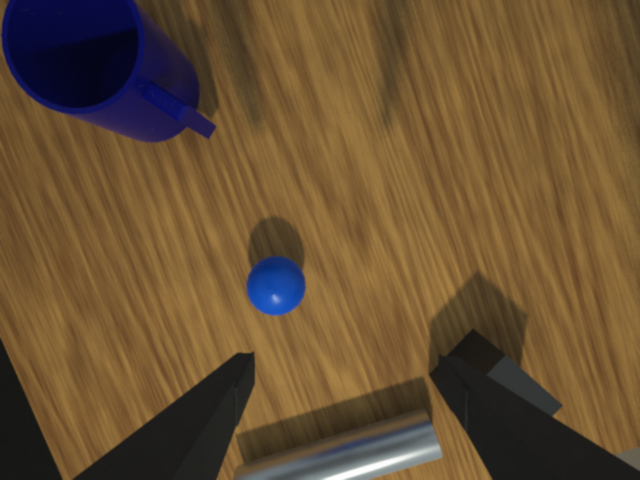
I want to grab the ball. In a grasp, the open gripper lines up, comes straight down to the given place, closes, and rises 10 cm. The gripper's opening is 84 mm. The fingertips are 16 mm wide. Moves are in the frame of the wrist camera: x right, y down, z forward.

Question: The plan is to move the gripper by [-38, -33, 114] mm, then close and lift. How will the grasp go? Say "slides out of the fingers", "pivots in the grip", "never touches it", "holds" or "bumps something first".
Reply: holds

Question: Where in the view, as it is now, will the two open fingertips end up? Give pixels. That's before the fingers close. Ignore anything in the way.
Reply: [233, 273] and [340, 274]

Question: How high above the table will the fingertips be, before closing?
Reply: 26 mm
